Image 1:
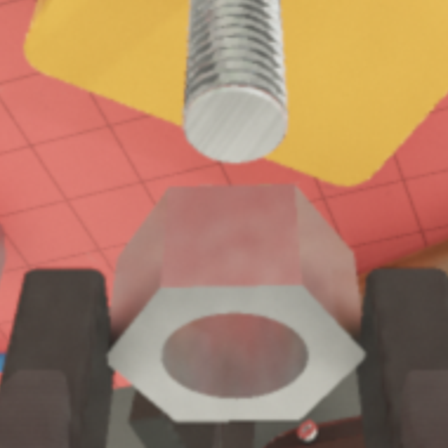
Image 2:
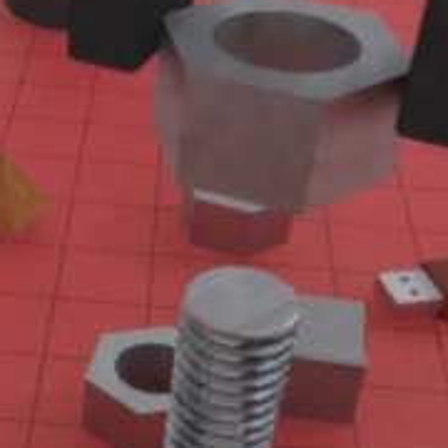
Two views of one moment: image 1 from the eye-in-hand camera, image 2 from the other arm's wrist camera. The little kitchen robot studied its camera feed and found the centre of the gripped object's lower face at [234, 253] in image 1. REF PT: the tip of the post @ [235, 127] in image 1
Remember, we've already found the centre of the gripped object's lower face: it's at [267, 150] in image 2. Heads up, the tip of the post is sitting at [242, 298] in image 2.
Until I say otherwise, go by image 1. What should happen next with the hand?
It's lined up and straight, so slide it straight on.
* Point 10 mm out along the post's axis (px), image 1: [235, 181]
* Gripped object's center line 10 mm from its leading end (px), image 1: [234, 327]
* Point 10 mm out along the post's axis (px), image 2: [253, 232]
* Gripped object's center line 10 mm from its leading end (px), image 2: [281, 71]
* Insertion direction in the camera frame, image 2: [-0.04, 0.75, 0.66]
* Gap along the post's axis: 21.3 mm
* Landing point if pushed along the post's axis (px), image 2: [242, 298]
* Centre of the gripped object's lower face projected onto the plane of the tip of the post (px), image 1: [235, 127]
